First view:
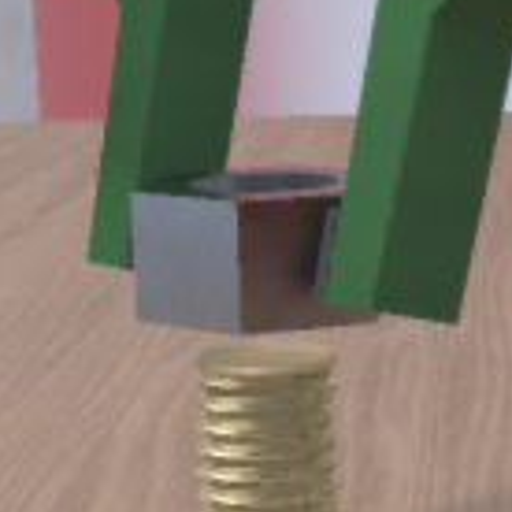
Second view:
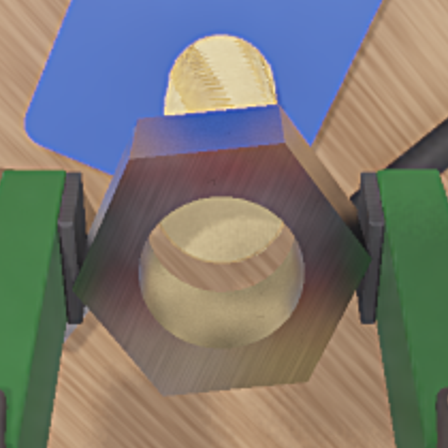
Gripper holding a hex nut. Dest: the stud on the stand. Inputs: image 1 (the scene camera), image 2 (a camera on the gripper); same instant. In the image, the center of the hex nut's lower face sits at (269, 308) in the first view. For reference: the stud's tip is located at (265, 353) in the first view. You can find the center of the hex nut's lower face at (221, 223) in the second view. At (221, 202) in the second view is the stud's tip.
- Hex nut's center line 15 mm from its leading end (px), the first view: (266, 216)
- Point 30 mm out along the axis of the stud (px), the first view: (260, 168)
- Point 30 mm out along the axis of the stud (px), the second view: (221, 274)
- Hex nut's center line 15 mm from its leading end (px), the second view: (221, 260)
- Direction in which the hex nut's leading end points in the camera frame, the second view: [-0.01, -0.36, 0.93]
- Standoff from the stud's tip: 7.3 mm
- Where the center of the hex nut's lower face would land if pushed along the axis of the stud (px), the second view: (221, 207)
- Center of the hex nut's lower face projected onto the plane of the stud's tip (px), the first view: (270, 352)
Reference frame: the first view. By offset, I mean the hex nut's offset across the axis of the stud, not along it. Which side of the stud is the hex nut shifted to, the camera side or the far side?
The far side, 0.7 mm.
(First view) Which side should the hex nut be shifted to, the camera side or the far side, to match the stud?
The camera side, 0.7 mm.
